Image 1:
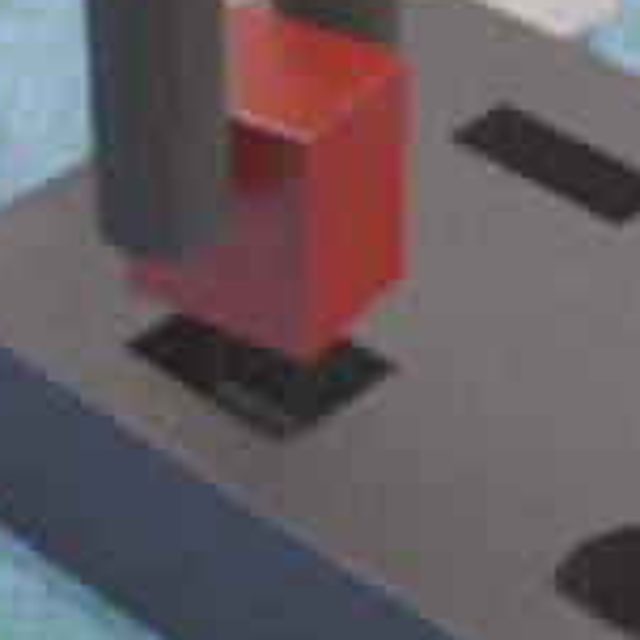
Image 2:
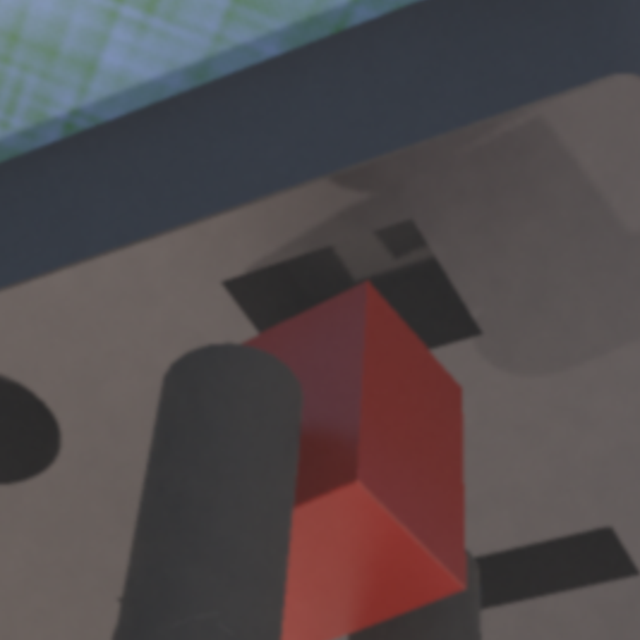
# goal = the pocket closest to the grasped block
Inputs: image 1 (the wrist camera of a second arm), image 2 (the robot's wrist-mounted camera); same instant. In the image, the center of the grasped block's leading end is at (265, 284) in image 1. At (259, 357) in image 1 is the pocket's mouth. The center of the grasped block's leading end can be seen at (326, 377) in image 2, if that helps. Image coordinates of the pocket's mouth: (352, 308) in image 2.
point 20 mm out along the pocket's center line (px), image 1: (267, 211)
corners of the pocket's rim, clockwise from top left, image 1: (120, 346), (238, 273), (400, 367), (283, 447)
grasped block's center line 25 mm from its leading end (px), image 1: (261, 89)
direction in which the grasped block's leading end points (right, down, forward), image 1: [0.05, 0.84, 0.54]
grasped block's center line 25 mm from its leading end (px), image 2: (313, 553)
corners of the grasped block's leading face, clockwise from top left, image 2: (190, 367), (367, 279), (462, 387), (290, 463)
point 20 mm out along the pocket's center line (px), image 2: (338, 438)
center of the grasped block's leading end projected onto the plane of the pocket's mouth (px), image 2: (335, 303)
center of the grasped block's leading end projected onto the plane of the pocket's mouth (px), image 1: (260, 368)
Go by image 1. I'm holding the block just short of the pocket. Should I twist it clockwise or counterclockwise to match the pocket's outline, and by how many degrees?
Clockwise, 8 degrees.
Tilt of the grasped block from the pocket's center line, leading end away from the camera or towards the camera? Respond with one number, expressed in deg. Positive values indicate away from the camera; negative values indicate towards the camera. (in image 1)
-1
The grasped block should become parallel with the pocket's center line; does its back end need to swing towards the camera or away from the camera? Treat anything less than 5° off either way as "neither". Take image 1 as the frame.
neither
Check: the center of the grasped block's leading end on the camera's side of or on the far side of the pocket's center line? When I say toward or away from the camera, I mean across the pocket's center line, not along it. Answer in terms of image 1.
camera's side
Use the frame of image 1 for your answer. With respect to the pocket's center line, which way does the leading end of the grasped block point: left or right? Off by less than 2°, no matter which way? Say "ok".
right
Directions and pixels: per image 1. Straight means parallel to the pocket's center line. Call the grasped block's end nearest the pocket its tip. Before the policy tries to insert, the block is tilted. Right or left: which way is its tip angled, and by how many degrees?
Right, 3 degrees
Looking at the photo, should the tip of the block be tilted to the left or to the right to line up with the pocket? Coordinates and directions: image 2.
To the right.
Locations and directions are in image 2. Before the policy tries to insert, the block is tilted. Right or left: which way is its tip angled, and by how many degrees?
Left, 2 degrees
